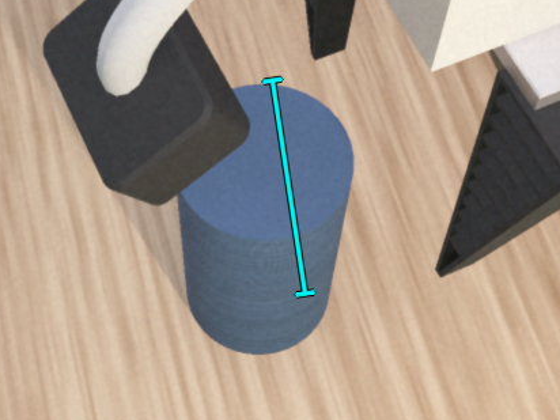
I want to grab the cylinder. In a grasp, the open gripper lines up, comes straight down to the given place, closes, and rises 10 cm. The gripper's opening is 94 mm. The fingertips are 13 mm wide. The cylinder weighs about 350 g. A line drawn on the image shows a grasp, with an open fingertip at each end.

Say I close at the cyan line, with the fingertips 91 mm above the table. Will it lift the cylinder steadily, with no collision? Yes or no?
Yes
